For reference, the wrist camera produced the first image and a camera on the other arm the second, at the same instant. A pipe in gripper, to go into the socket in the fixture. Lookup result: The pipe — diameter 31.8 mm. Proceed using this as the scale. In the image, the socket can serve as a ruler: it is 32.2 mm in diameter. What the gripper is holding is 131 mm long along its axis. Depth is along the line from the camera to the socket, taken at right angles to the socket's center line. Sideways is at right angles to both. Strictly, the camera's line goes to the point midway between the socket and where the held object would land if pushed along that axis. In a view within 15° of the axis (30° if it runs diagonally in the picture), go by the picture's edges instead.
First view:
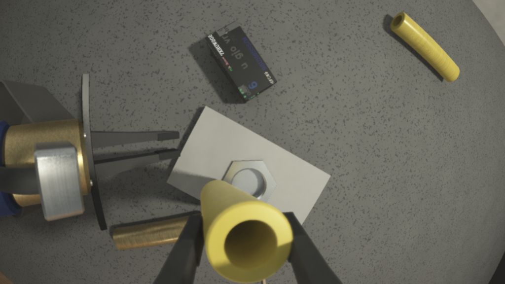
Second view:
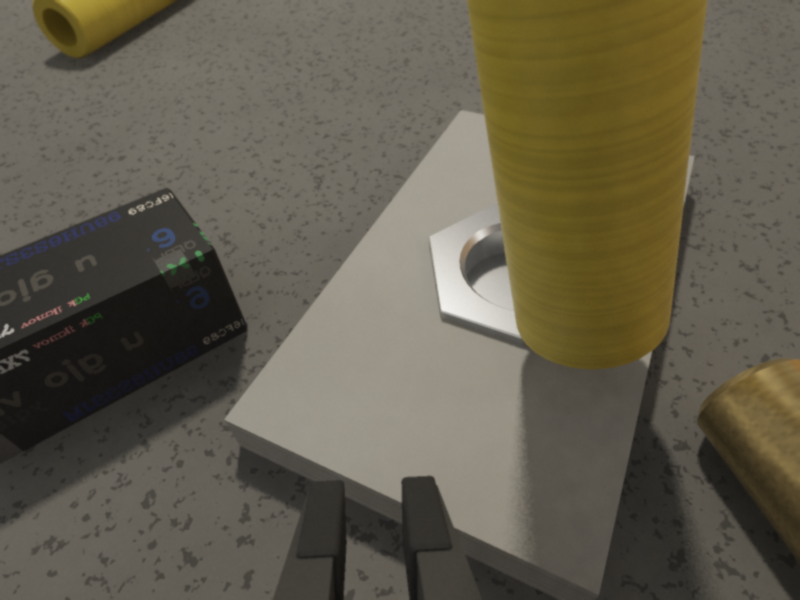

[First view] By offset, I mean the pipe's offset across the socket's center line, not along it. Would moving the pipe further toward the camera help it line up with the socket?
Yes
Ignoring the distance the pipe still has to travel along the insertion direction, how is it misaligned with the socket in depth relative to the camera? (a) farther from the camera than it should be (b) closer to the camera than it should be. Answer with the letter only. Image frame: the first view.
a
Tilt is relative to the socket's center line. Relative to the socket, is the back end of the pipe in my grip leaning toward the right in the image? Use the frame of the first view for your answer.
Yes
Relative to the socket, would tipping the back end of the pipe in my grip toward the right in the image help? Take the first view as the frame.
No
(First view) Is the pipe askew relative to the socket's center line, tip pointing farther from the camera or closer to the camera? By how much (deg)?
farther, 10 deg
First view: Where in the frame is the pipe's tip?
x=217, y=197
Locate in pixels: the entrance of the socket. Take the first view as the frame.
x=248, y=185
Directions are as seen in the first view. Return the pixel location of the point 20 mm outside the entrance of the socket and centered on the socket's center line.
x=250, y=192
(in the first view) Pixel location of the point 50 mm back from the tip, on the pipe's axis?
x=223, y=206
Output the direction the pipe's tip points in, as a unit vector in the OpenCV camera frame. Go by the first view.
[-0.24, 0.11, 0.96]
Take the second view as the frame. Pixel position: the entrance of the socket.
x=524, y=263
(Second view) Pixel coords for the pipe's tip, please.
x=589, y=312
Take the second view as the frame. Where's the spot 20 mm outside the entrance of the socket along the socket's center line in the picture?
x=534, y=205
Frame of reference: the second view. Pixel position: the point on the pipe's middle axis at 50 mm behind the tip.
x=583, y=89
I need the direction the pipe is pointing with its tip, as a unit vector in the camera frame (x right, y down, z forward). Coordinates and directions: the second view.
[0.25, 0.72, 0.65]
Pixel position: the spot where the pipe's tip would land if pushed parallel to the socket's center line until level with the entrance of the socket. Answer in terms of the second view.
x=576, y=348
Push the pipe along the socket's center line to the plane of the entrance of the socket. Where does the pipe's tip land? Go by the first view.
x=218, y=192
